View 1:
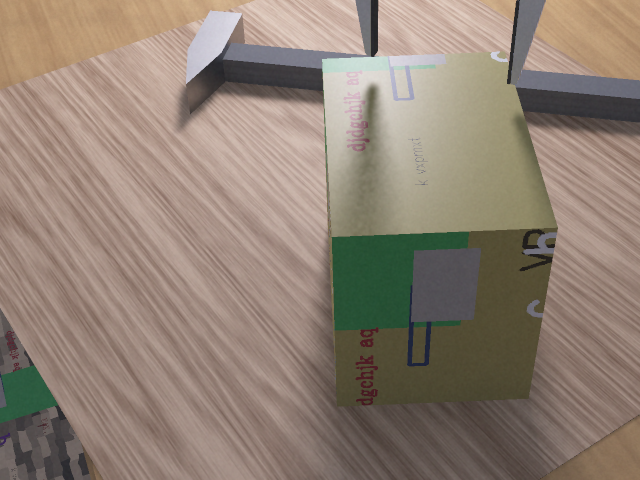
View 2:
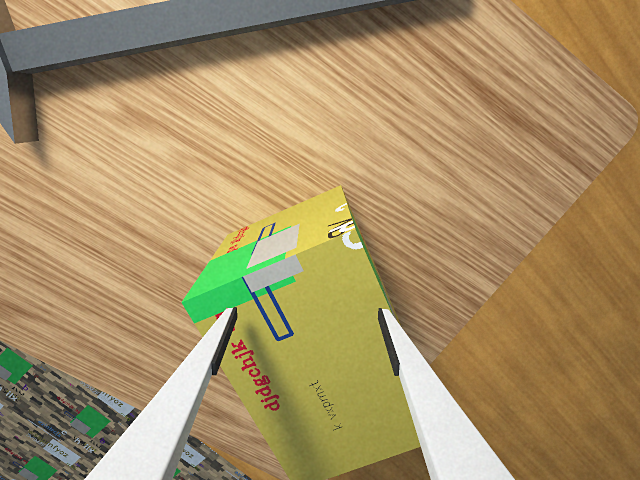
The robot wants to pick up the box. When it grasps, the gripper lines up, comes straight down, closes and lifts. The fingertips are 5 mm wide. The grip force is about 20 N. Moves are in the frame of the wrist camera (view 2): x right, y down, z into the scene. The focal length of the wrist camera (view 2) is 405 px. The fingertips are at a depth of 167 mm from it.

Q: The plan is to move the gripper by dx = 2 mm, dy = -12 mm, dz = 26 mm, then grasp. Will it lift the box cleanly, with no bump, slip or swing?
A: No

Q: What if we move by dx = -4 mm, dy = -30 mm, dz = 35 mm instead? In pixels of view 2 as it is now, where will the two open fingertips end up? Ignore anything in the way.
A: (244, 239) and (360, 240)

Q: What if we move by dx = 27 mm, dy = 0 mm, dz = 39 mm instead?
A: (306, 298) and (420, 299)

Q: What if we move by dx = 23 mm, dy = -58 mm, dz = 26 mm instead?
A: (297, 181) and (419, 182)

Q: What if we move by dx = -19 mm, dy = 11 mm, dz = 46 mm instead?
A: (218, 318) and (329, 319)
